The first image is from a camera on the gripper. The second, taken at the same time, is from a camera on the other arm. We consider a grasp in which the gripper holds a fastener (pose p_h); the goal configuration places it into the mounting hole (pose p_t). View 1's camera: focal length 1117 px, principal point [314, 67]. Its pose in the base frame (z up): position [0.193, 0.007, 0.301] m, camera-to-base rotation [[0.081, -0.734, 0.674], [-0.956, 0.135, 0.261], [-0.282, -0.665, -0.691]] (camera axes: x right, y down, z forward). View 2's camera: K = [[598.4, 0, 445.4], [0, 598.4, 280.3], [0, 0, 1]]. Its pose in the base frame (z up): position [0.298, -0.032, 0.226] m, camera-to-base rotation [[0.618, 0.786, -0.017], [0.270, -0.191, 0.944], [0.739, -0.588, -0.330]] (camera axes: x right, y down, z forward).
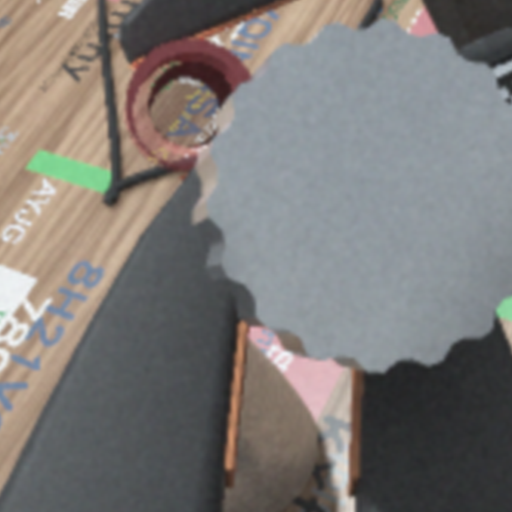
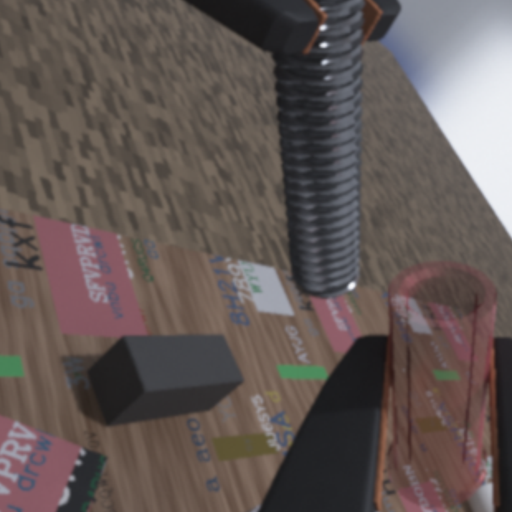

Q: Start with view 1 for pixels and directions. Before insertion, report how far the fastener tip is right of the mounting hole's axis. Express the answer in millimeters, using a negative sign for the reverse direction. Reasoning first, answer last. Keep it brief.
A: Tip at [238, 240], mounting hole at [192, 103]
Gap along the axis ≈ 1.0 mm
Pushed straight in, it lands at [238, 239]
Its miss has a component of 46.7 px right
Scale that way ≈ 6.87 px/mm
Offset = 46.7 / 6.87 = 6.8 mm
Answer: +6.8
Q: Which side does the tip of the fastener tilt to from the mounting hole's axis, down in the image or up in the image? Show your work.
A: Tip at [238, 240]
50 mm back along its center line: [315, 213]
If it were straight, that would be at [273, 282]
The difference has a component of 67.8 px up in the image
At about 9.96 px/mm, that's 67.8 / 9.96 = 6.8 mm
Its tail end leans asin(6.8 / 50) = 8° that way, so its tip points down in the image
Answer: Down
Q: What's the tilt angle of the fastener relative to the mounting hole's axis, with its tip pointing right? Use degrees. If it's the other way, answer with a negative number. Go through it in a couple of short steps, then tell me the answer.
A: Tip at [238, 240]
50 mm back along its center line: [315, 213]
If it were straight, that would be at [273, 282]
The difference has a component of 43.5 px right
At about 9.8 px/mm, that's 43.5 / 9.8 = 4.4 mm
Its tail end leans asin(4.4 / 50) = 5° that way, so its tip points left
Answer: -5
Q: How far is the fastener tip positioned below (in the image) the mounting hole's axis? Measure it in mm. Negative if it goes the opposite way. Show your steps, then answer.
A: Tip at [238, 240], mounting hole at [192, 103]
Gap along the axis ≈ 1.0 mm
Pushed straight in, it lands at [238, 239]
Its miss has a component of 136.1 px down in the image
Scale that way ≈ 6.88 px/mm
Offset = 136.1 / 6.88 = 19.8 mm
Answer: +19.8
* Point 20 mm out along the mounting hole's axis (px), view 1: [196, 98]
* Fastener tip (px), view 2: [325, 276]
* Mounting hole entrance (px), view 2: [442, 291]
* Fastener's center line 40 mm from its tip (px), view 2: [318, 59]
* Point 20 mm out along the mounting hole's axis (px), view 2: [445, 190]
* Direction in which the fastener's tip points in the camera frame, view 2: [-0.11, 0.71, 0.69]
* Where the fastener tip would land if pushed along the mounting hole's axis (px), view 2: [326, 281]
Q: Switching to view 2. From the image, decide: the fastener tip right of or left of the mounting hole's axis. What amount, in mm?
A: Left, 20.4 mm
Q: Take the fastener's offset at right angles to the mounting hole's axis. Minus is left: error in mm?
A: -20.4 mm
